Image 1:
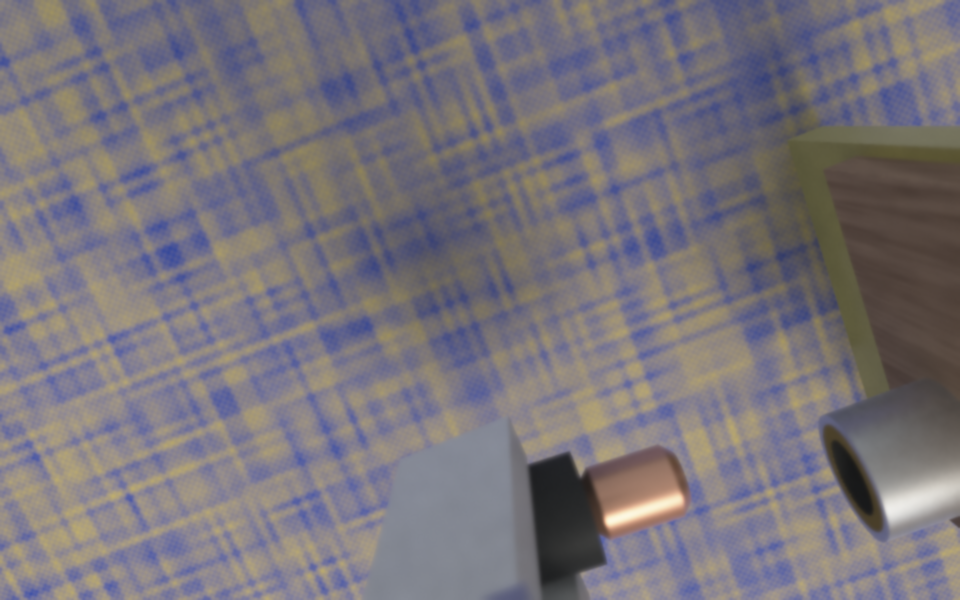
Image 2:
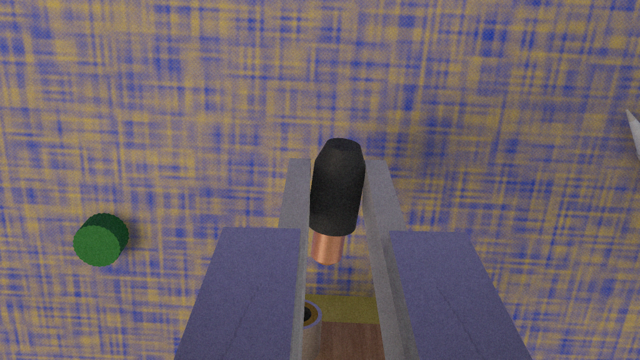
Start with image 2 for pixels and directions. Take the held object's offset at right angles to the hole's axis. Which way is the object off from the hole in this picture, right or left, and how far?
Right, 9 mm

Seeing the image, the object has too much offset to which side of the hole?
The right

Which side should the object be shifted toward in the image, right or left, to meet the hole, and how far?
Left, 9 mm

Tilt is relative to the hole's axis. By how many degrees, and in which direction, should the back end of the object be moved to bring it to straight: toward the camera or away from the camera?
3.0°, away from the camera

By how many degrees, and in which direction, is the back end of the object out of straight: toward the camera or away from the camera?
3.0°, toward the camera

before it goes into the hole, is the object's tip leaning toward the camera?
no

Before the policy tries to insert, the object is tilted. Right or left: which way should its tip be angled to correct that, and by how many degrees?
Right, 4.3 degrees
